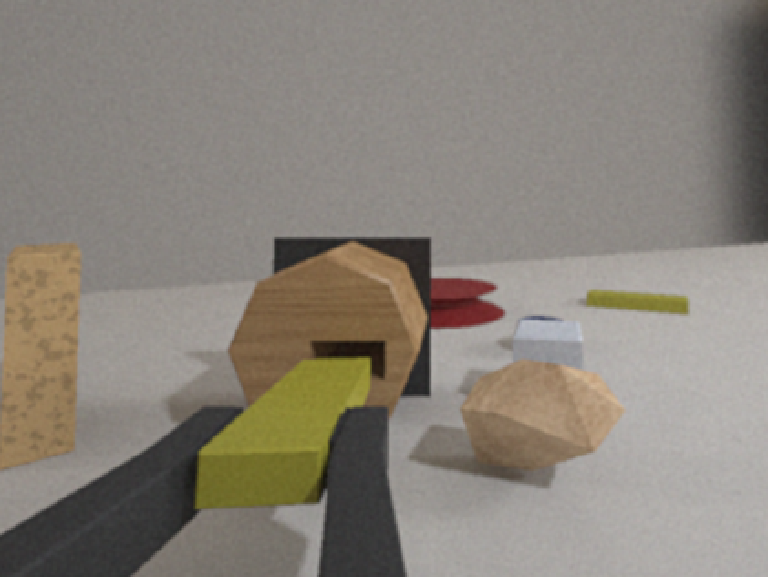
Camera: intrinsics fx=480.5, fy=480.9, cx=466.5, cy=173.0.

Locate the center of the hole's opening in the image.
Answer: (347, 360)
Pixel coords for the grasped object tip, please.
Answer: (337, 373)
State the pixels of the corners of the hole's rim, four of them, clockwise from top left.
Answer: (310, 340), (385, 340), (385, 380), (310, 380)
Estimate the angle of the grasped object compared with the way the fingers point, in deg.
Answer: 10
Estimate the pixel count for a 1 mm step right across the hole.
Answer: 2.6
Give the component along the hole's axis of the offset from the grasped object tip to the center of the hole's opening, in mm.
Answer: 6
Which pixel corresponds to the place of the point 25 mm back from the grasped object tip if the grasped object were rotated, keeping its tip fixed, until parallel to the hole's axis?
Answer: (317, 402)
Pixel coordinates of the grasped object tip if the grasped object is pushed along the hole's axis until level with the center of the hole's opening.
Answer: (340, 368)
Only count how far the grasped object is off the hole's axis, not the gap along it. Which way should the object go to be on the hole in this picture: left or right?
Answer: right
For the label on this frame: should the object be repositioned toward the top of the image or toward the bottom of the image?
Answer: Top
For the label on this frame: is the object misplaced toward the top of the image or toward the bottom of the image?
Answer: Bottom
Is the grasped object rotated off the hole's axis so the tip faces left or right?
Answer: Left
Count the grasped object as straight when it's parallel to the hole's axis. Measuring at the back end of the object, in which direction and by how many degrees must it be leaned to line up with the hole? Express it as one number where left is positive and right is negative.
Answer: +3°
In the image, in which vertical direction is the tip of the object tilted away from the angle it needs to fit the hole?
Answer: Down
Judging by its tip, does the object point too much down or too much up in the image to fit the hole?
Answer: down
